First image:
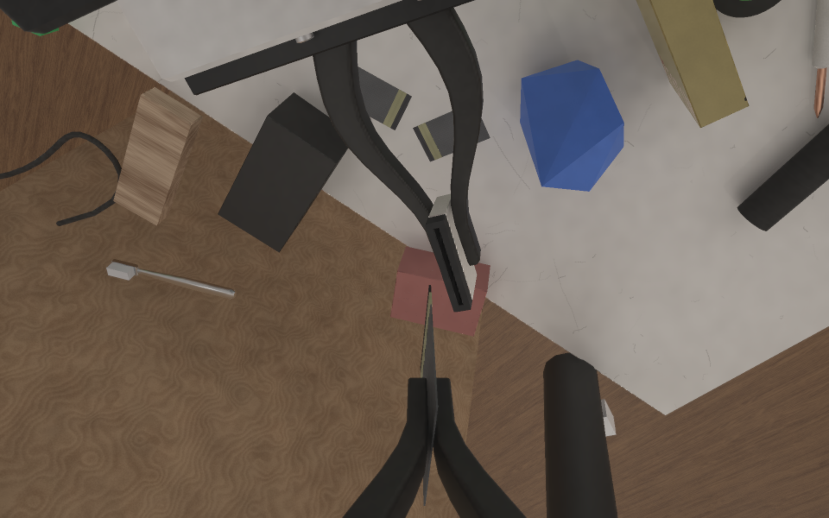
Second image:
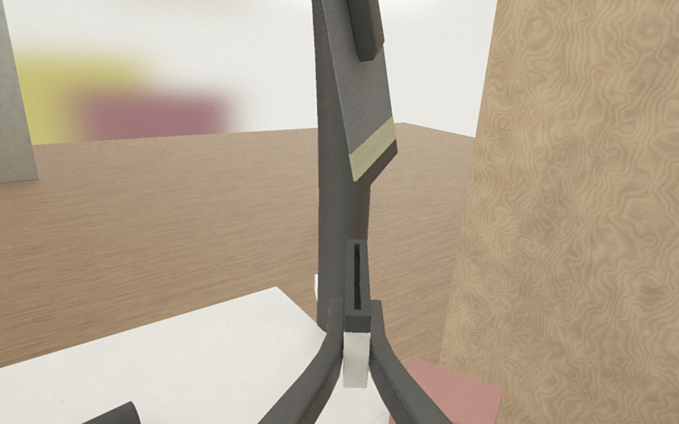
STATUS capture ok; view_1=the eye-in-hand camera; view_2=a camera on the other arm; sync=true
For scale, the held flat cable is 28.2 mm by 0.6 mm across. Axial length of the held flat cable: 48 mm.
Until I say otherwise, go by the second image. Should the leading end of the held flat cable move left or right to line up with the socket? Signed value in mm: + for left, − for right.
4.3
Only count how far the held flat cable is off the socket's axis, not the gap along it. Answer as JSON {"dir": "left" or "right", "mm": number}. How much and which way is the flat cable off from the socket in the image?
{"dir": "right", "mm": 4.3}
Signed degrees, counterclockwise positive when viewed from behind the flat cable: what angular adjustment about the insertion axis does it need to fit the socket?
+22
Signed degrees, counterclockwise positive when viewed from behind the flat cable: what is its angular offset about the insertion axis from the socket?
-22
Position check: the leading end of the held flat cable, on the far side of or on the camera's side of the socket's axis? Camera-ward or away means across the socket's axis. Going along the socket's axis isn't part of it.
far side
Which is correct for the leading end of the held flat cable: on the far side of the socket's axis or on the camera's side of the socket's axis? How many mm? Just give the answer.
far side, 4.1 mm
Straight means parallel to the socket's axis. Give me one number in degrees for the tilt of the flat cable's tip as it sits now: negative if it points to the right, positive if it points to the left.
-11°
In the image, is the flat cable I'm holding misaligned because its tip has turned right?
Yes
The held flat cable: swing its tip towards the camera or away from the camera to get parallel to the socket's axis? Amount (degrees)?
away, 1°
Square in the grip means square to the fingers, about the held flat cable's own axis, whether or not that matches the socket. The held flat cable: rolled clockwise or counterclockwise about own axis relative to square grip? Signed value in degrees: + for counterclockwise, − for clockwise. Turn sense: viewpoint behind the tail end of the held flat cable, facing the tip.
-5
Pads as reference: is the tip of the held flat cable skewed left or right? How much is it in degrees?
right, 1°
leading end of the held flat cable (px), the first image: [425, 327]
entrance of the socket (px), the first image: [448, 268]
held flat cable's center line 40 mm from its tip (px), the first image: [429, 431]
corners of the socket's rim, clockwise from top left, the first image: [433, 229], [438, 228], [463, 305], [458, 305]
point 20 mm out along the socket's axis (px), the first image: [439, 302]
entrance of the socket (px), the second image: [357, 272]
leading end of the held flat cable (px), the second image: [379, 173]
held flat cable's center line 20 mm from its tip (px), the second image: [366, 88]
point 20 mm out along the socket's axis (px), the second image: [360, 202]
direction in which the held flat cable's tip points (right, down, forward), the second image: [0.18, 0.89, 0.42]
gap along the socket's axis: 26.2 mm
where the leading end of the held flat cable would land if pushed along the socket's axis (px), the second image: [374, 264]
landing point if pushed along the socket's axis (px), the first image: [438, 281]
